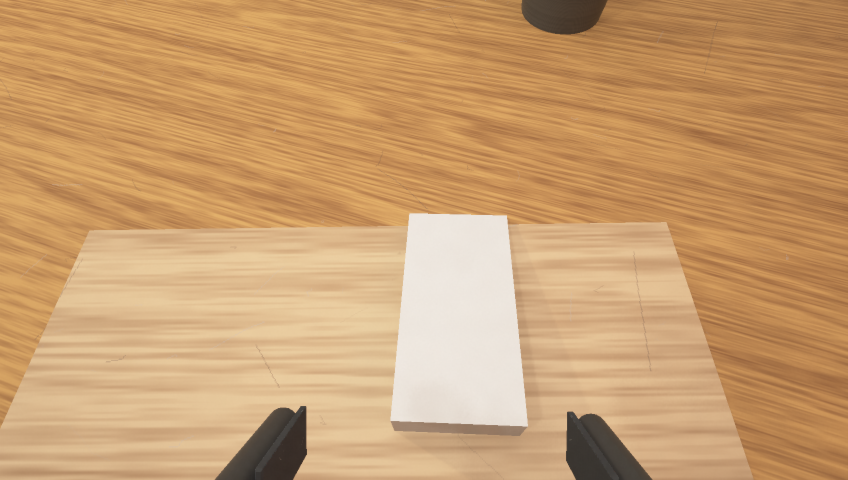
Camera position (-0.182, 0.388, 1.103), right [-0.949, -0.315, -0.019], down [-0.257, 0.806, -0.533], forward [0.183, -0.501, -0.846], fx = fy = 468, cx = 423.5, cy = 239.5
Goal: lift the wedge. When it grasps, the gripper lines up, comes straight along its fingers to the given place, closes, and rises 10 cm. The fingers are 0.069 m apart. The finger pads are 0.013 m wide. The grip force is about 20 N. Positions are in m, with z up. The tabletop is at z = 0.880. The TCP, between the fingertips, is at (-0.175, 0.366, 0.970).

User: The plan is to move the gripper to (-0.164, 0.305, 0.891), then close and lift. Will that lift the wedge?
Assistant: Yes

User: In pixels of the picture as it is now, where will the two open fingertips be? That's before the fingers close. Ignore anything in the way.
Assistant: (381, 324) and (525, 327)
